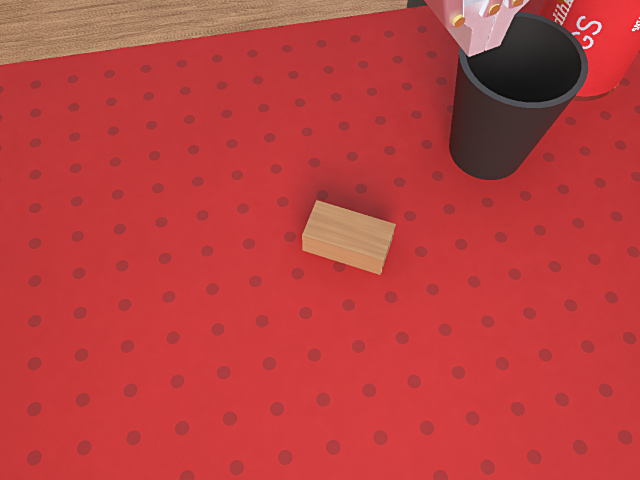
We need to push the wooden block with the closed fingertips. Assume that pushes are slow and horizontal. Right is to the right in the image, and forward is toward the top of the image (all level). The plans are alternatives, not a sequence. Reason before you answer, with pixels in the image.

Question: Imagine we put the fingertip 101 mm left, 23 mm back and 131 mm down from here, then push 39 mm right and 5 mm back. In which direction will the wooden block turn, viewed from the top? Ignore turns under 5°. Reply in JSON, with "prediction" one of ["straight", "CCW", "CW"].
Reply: Center of mass: (348, 237)
Path: (249, 229) to (317, 237)
The line of the push goes through the center of mass.
That leaves almost no lever to turn it.
Answer: {"prediction": "straight"}

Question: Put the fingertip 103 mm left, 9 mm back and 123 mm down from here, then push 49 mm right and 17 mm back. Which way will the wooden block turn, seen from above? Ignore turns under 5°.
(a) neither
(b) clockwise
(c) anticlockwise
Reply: Center of mass: (348, 237)
Path: (245, 202) to (331, 228)
Looking along the push, its line passes 1 mm left of the center of mass.
That leaves almost no lever to turn it.
Answer: a

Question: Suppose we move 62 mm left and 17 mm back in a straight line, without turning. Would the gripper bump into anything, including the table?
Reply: Path of the gripper's tip: (469, 31) to (318, 61)
Height above the table: 135 mm to 135 mm
Nothing is in the way.
Answer: No.
